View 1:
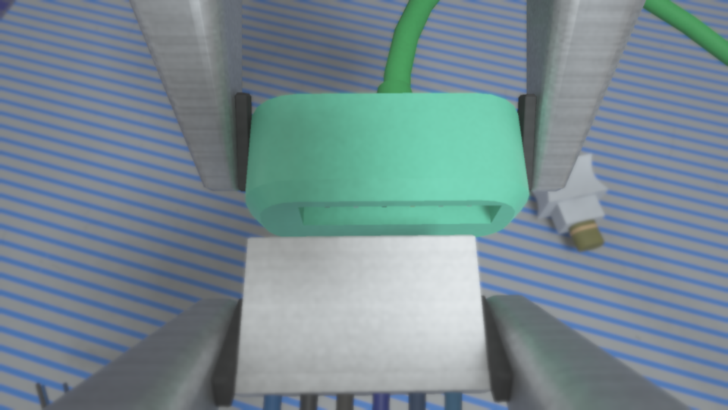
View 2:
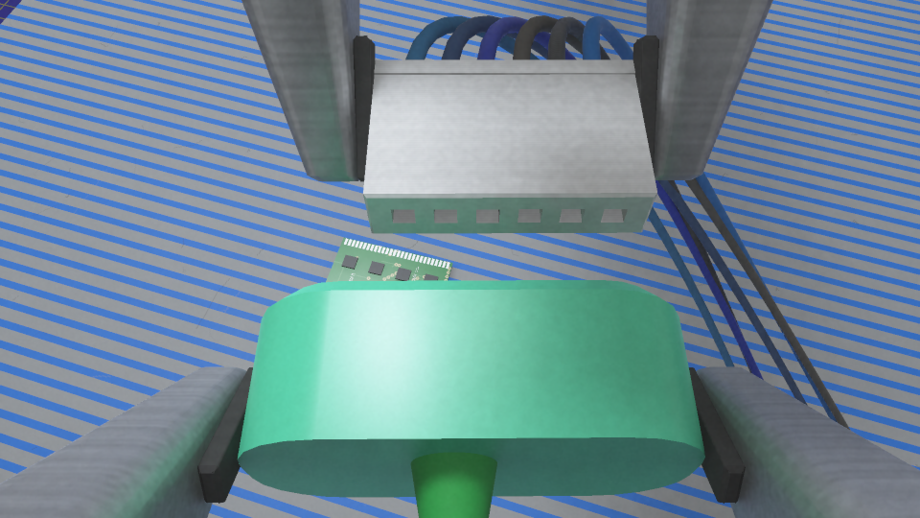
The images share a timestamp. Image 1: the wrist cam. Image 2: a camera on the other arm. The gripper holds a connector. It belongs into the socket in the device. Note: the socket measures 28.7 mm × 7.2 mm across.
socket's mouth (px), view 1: (398, 215)
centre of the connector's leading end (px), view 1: (362, 244)
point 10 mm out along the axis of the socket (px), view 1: (401, 282)
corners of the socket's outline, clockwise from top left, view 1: (298, 207), (502, 205), (490, 223), (303, 225)
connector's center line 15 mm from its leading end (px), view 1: (363, 363)
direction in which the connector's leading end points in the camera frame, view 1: [-0.02, -0.92, 0.39]
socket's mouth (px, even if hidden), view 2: (454, 307)
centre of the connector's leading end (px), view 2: (508, 216)
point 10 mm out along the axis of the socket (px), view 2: (455, 226)
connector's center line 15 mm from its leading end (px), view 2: (503, 105)
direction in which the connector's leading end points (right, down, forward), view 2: [0.01, 0.85, -0.53]
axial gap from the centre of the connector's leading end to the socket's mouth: 7 mm
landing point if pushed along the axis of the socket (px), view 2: (511, 273)
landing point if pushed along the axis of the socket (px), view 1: (361, 197)
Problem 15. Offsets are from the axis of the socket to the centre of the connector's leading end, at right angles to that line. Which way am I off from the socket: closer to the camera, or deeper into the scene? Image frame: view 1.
Closer to the camera.
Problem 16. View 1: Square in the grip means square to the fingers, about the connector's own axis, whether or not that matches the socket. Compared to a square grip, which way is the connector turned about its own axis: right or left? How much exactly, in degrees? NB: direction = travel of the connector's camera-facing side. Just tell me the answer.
0 degrees
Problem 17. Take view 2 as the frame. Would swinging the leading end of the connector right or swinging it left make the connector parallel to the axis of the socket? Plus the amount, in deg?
0 degrees
